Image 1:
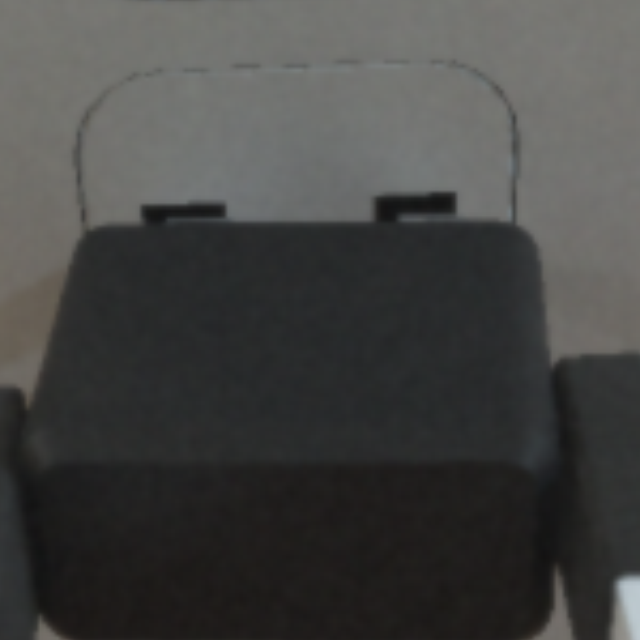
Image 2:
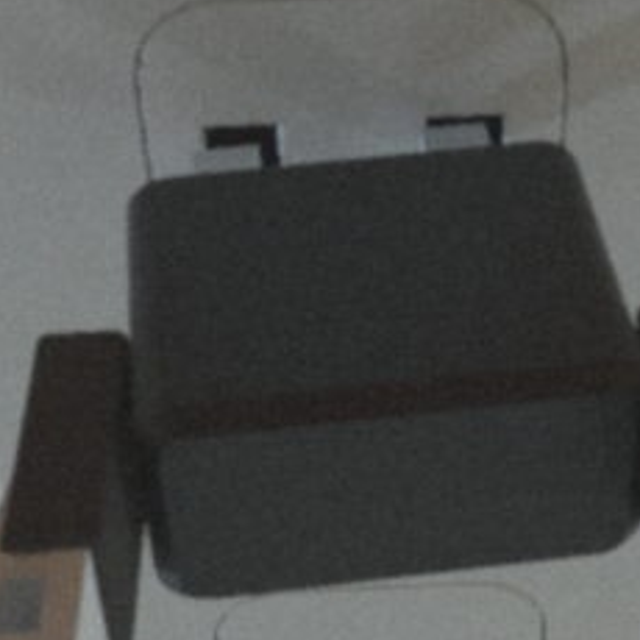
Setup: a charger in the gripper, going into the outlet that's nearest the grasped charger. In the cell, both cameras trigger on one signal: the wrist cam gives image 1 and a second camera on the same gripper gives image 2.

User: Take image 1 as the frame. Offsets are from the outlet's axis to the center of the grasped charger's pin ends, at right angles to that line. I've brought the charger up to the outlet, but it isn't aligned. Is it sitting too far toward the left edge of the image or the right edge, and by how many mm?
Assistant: The right edge, 1.5 mm
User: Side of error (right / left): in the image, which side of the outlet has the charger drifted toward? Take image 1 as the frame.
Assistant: Right
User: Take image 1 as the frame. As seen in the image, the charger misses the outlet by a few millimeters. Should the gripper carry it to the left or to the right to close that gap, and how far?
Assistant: To the left, 1.5 mm
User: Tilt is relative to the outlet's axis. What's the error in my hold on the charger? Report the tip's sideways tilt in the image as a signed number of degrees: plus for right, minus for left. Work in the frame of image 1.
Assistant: 5°
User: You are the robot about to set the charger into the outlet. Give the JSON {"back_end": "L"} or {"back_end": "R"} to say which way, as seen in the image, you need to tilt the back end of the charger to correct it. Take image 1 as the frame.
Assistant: {"back_end": "R"}
